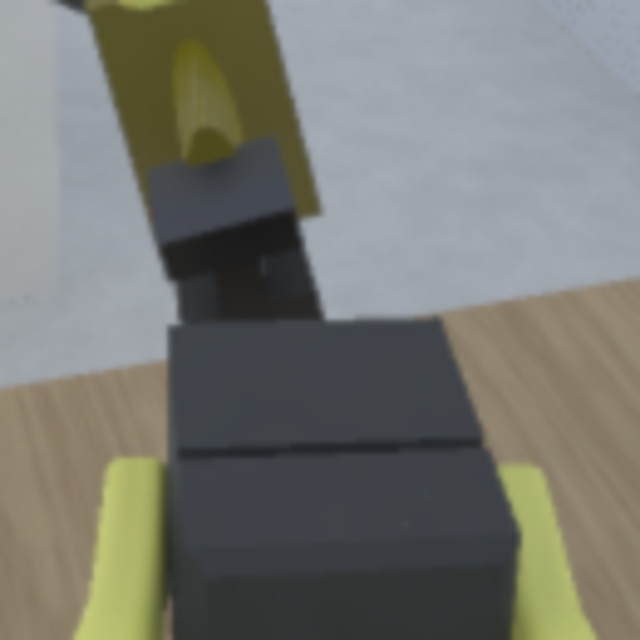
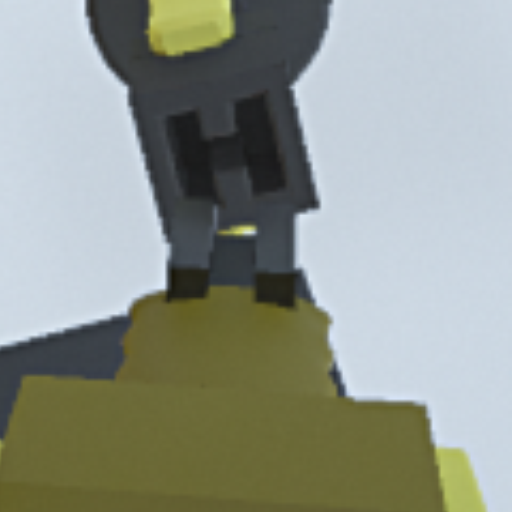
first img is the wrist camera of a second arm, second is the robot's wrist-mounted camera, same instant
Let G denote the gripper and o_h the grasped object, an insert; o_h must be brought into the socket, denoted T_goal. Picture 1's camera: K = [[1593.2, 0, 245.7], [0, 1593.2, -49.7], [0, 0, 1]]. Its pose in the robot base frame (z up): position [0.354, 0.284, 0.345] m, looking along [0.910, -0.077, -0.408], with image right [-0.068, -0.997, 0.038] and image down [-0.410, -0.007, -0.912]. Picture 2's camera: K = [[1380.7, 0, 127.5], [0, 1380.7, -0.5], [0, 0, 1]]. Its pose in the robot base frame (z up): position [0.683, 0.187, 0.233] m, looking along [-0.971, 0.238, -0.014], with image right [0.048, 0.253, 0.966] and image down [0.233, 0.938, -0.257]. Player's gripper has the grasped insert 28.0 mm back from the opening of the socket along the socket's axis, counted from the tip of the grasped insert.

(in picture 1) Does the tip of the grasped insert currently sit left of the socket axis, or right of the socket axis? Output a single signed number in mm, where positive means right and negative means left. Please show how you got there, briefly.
Tip at (242, 286), socket at (299, 433)
Gap along the axis ≈ 28.0 mm
Pushed straight in, it lands at (268, 440)
Its miss has a component of 31.6 px left
Scale that way ≈ 10.31 px/mm
Offset = 31.6 / 10.31 = 3.1 mm
Final answer: -3.1
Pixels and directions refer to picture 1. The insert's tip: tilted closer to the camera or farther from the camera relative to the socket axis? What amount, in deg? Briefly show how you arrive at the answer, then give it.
Tip at (242, 286)
50 mm back along its center line: (210, 126)
If it were straight, that would be at (211, 100)
The difference has a component of 24.8 px farther from the camera
At about 6.32 px/mm, that's 24.8 / 6.32 = 3.9 mm
Its tail end leans asin(3.9 / 50) = 4° that way, so its tip points closer to the camera
Final answer: Closer, 4°
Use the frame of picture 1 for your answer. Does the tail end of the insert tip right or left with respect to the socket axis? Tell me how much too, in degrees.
Left, 1°
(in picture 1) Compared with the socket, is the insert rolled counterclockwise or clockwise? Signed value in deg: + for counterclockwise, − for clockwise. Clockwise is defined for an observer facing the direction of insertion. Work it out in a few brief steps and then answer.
Across its tip, its midline runs from (176, 305) to (308, 268)
Matched to the socket, that would run from (174, 288) to (310, 284)
So it's rolled about 15° clockwise
Final answer: -15
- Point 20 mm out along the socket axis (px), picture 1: (276, 319)
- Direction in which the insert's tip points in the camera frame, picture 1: [0.10, 0.26, -0.96]
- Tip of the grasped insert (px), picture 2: (234, 251)
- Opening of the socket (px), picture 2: (225, 155)
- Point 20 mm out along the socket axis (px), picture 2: (230, 207)
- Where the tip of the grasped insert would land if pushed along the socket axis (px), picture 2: (225, 173)
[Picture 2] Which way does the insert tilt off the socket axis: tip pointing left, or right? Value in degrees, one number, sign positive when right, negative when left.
+5
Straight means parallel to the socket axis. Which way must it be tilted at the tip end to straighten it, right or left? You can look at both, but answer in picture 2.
left
